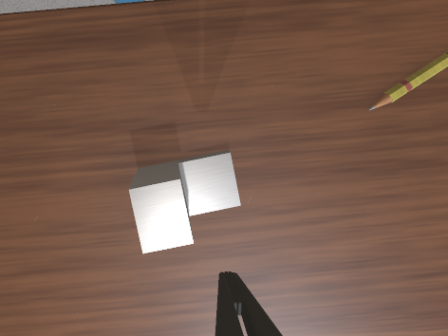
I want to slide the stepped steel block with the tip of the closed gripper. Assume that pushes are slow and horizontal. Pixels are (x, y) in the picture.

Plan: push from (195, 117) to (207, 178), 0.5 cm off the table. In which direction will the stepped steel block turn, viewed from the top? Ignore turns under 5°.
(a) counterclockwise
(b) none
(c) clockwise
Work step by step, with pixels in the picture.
In the picture, it goes mostly down.
The center of mass is at (172, 197). Projected to the push's height, it's at (172, 189).
The push's line passes right of the center of mass.
Pushing down, right of the center of mass, turns it clockwise.
Answer: c
